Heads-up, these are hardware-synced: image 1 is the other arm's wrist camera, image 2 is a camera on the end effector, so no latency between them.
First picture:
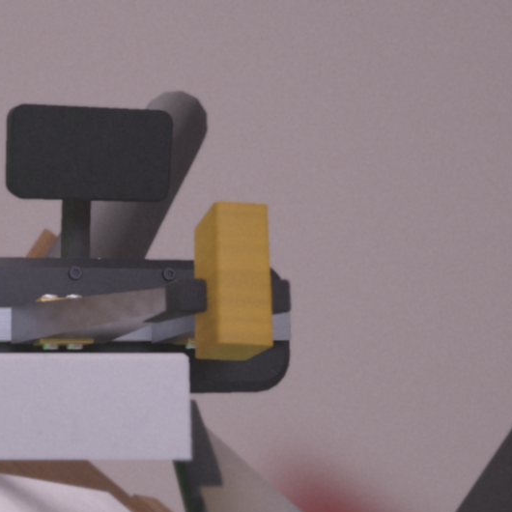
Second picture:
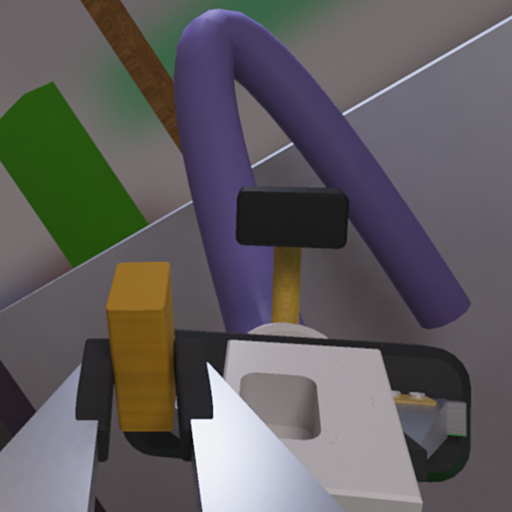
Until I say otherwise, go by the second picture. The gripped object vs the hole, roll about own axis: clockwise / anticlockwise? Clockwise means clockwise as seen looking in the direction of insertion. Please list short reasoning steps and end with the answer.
Across its tip, its midline runs from (124, 402) to (175, 402)
Matched to the hole, that would run from (124, 400) to (175, 403)
So it's rolled about 4° anticlockwise
Answer: Anticlockwise

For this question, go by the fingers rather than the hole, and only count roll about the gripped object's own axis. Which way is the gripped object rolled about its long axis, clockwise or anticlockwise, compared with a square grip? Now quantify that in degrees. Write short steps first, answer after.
Across its tip, its midline runs from (124, 402) to (175, 402)
Square in the fingers, that would run from (123, 403) to (175, 400)
So it's rolled about 5° clockwise
Answer: Clockwise, 5 degrees

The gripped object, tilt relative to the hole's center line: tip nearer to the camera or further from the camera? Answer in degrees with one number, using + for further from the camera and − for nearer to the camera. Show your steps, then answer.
Tip at (149, 402)
30 mm back along its center line: (139, 289)
If it were straight, that would be at (146, 282)
The difference has a component of 6.3 px nearer to the camera
At about 1.99 px/mm, that's 6.3 / 1.99 = 3.2 mm
Its back end leans asin(3.2 / 30) = 6° that way, so its tip points further from the camera
Answer: 6

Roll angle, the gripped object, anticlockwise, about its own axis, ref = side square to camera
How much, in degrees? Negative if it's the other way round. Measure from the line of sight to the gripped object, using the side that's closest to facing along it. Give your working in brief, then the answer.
Across its tip, its midline runs from (124, 402) to (175, 402)
Square to the camera, that would run from (123, 404) to (175, 399)
So it's rolled about 8° clockwise
Answer: -8

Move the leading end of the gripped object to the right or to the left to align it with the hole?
Right

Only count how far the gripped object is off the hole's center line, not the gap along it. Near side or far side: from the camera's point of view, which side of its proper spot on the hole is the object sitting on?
Near side
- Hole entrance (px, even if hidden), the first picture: (100, 362)
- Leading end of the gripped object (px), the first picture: (232, 352)
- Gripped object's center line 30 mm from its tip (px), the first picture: (228, 222)
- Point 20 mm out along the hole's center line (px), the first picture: (99, 267)
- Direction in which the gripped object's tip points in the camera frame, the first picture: [-0.03, 0.96, -0.27]
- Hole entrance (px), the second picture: (278, 403)
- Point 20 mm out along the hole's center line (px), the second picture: (282, 327)
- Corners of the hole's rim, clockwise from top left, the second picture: (241, 371), (315, 376), (322, 441), (235, 434)
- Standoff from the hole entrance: 2.6 mm
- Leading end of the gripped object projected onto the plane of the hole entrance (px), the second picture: (150, 411)
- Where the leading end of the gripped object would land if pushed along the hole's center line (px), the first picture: (232, 364)
